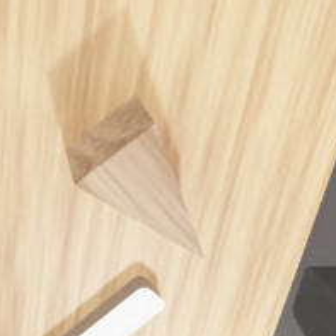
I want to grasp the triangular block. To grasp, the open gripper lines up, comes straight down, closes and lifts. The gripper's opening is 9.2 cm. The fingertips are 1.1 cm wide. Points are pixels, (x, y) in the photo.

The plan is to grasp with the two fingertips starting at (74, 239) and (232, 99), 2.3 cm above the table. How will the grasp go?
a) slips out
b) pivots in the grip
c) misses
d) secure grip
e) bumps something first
d
